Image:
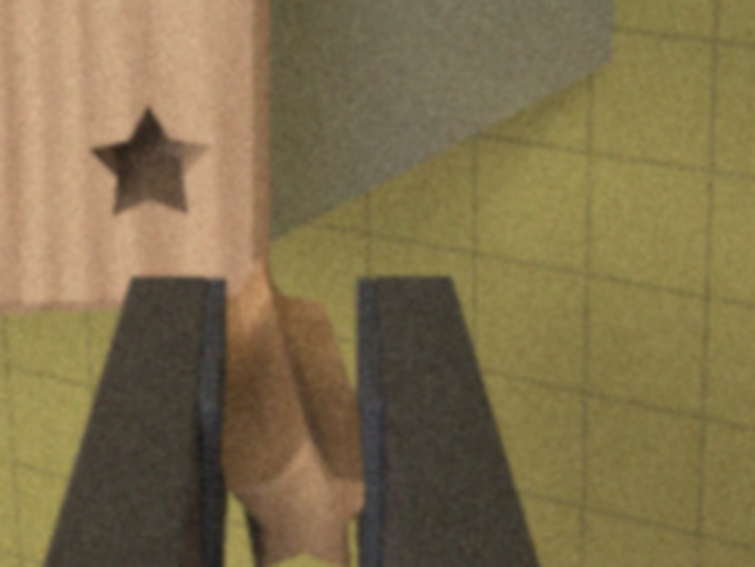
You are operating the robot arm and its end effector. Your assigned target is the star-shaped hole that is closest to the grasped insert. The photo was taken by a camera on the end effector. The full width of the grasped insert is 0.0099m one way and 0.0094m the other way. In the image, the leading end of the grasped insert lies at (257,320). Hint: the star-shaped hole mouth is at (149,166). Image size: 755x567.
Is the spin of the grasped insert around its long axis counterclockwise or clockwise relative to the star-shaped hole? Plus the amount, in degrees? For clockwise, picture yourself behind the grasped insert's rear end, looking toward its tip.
Clockwise, 2°
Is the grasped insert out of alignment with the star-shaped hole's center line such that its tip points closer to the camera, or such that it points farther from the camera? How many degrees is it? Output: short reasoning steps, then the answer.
Tip at (257,320)
30 mm back along its center line: (302,500)
If it were straight, that would be at (292,500)
The difference has a component of 1.7 px farther from the camera
At about 14.24 px/mm, that's 1.7 / 14.24 = 0.1 mm
Its rear end leans asin(0.1 / 30) = 0° that way
Answer: 0°
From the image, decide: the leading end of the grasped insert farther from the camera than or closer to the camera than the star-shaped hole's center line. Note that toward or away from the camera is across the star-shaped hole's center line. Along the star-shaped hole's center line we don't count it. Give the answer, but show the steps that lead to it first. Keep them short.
Tip at (257,320), star-shaped hole at (149,166)
Gap along the axis ≈ 28.9 mm
Pushed straight in, it lands at (233,195)
Its miss has a component of 40.6 px farther from the camera
Scale that way ≈ 10.87 px/mm
Offset = 40.6 / 10.87 = 3.7 mm
Answer: Farther
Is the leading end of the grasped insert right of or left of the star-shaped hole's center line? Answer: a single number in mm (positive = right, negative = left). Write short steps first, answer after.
Tip at (257,320), star-shaped hole at (149,166)
Gap along the axis ≈ 28.9 mm
Pushed straight in, it lands at (233,195)
Its miss has a component of 79.0 px right
Scale that way ≈ 11.5 px/mm
Offset = 79.0 / 11.5 = 6.9 mm
Answer: 6.9
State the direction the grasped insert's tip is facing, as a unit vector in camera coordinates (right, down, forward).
[-0.11, -0.32, 0.94]
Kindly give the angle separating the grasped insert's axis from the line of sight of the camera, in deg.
23°
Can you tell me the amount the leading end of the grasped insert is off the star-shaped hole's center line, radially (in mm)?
7.8 mm
